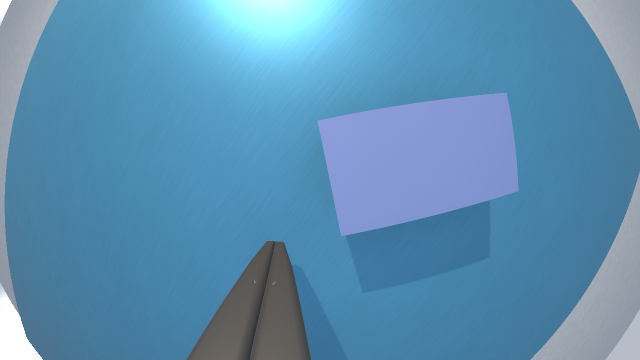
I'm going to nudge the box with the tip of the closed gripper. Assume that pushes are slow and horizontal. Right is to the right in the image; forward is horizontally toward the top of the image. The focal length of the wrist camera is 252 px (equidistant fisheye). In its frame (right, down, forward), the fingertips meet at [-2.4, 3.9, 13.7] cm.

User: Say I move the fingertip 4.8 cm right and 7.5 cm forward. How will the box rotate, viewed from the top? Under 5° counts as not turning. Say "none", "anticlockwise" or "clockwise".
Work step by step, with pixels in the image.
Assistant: The push goes from [276, 248] to [365, 110].
In the image, it goes mostly up.
The center of mass is at [417, 156]. Projected to the push's height, it's at [413, 155].
The push's line passes left of the center of mass.
Pushing up, left of the center of mass, turns it clockwise.
Answer: clockwise
